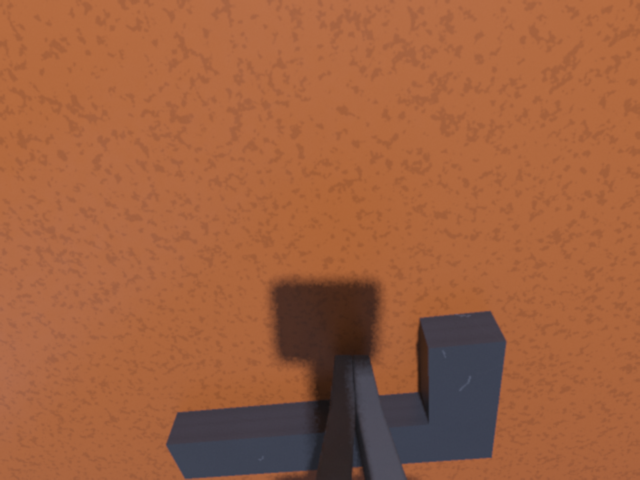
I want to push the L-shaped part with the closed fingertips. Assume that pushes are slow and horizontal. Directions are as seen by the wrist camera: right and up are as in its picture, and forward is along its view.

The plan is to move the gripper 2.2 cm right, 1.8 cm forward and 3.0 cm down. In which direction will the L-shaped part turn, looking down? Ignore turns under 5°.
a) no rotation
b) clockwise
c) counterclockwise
b

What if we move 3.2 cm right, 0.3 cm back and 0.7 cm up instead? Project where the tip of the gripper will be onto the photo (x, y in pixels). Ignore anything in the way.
(448, 348)
